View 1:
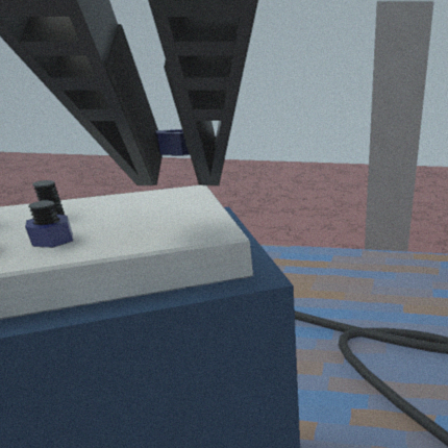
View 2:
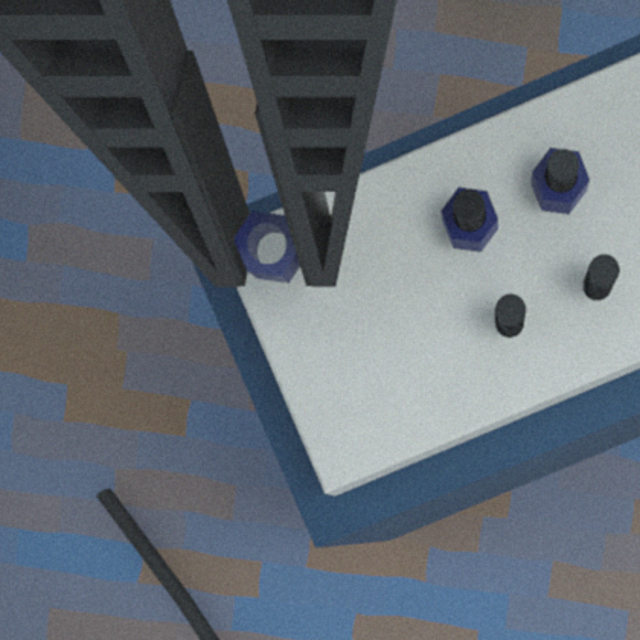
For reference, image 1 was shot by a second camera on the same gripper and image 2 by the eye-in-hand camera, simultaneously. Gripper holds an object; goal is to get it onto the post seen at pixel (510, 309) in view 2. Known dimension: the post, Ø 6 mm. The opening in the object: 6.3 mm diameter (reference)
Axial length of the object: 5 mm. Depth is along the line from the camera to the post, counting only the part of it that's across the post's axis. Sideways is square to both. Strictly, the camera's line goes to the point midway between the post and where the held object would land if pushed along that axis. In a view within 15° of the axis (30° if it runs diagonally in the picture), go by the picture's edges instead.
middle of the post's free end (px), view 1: [43, 182]
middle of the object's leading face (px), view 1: [179, 153]
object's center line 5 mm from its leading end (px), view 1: [176, 131]
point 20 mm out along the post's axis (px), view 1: [16, 99]
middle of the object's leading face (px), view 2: [275, 252]
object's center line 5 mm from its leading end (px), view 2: [267, 243]
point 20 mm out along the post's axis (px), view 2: [513, 270]
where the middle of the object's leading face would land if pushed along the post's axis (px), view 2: [290, 271]
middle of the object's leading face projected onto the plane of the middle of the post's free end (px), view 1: [185, 190]
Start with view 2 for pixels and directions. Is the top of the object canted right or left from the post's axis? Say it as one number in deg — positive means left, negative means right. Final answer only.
2
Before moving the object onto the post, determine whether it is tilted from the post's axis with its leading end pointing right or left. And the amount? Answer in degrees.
2° right
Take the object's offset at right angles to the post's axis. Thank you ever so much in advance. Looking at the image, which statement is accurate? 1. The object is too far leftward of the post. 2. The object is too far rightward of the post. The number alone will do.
1
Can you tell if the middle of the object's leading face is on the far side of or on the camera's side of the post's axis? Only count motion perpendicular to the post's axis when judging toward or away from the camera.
far side
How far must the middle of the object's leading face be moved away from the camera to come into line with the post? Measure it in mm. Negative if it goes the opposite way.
-21
